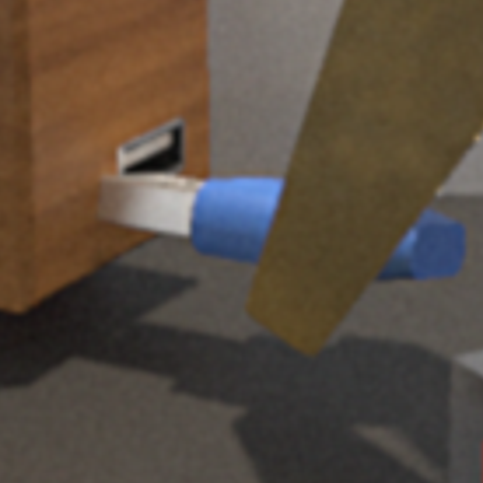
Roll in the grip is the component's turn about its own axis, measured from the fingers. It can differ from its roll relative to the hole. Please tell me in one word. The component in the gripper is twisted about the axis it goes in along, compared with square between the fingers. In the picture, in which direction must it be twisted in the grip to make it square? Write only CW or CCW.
CCW
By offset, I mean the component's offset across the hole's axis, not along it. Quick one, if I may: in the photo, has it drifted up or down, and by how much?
Down, 4.3 mm
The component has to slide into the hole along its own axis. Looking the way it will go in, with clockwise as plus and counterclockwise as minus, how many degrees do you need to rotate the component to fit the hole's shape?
-14.7°
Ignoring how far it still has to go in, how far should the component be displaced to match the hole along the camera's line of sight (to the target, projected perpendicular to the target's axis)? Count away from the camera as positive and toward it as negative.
+5.3 mm
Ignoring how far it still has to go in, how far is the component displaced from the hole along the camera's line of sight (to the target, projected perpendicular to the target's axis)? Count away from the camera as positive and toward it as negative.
-5.3 mm
